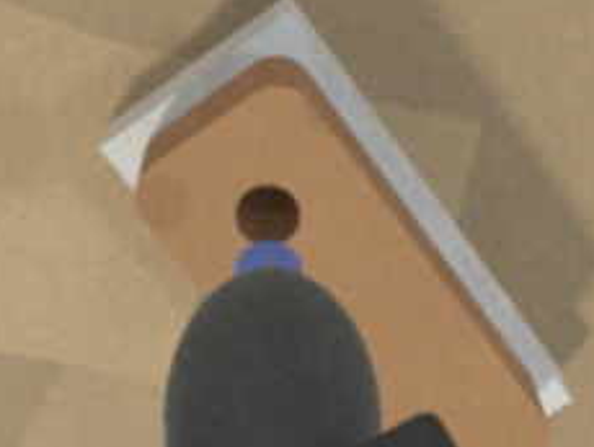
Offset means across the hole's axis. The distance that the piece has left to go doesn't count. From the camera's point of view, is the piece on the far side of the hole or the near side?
The near side

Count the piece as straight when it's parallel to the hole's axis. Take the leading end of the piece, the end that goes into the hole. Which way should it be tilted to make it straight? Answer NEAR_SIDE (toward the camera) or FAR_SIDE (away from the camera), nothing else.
FAR_SIDE
